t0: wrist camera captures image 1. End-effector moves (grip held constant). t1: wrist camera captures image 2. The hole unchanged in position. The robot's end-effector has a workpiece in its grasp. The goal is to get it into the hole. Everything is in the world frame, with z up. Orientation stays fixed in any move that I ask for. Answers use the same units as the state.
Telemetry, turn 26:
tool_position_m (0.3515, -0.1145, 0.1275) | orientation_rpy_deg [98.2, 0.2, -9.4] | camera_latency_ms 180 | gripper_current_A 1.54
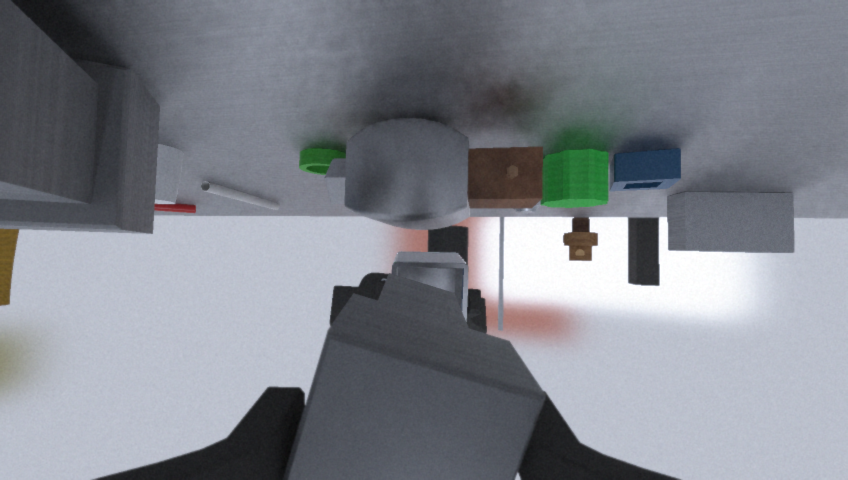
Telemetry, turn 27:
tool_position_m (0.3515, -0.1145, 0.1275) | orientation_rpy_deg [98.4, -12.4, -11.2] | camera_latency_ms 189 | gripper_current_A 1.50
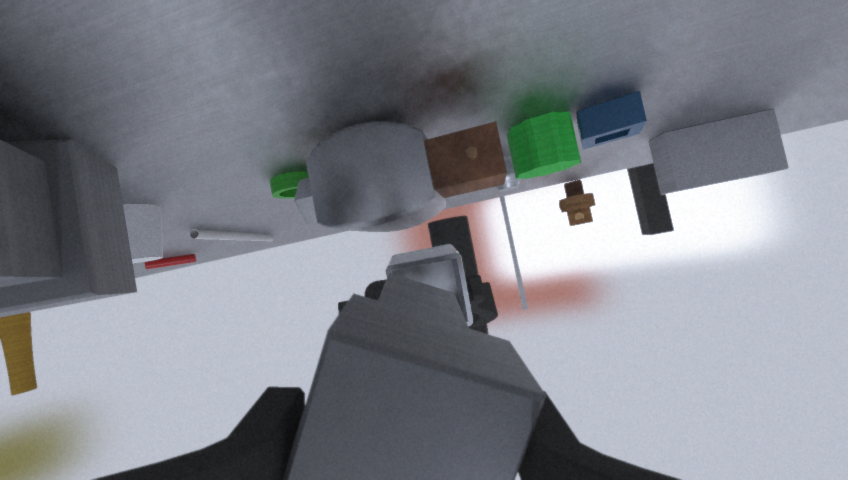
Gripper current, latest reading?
1.50 A
